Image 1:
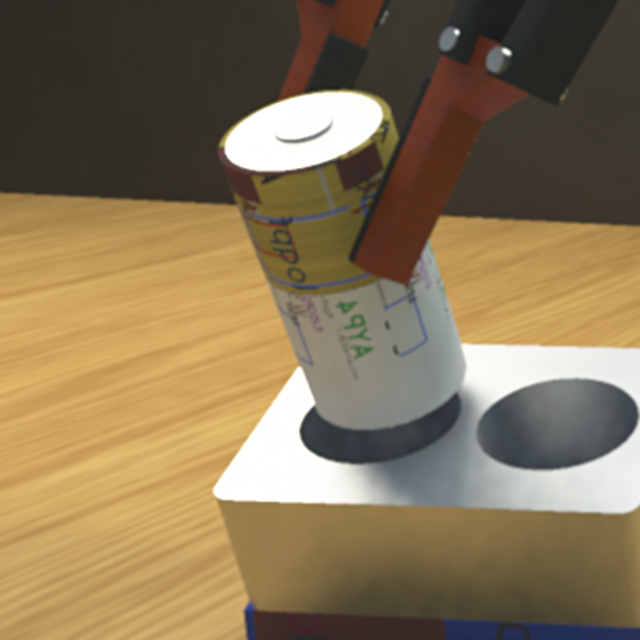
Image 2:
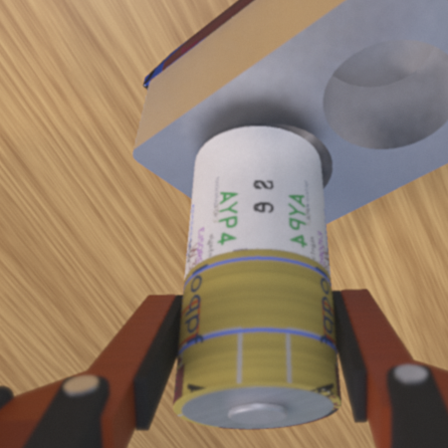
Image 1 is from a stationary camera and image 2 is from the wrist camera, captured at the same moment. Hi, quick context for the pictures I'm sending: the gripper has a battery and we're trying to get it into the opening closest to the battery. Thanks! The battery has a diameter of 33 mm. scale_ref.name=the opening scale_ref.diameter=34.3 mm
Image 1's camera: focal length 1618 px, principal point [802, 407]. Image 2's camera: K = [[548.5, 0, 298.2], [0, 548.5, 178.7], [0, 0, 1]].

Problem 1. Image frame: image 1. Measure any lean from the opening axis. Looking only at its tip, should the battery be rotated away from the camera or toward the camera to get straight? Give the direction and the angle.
Toward the camera, 3°
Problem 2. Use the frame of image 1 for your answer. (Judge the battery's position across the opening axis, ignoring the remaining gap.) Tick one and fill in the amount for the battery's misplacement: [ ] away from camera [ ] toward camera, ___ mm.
Away from camera, 5.4 mm
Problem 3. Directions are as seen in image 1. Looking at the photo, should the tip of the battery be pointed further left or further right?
It should be pointed further left.
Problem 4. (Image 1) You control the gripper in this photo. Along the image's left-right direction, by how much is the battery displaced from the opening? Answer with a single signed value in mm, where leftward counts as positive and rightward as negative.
-3.9 mm
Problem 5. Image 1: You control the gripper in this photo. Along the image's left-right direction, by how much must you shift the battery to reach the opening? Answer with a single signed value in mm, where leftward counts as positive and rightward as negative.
+3.9 mm
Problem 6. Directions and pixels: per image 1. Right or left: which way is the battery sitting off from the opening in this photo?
right
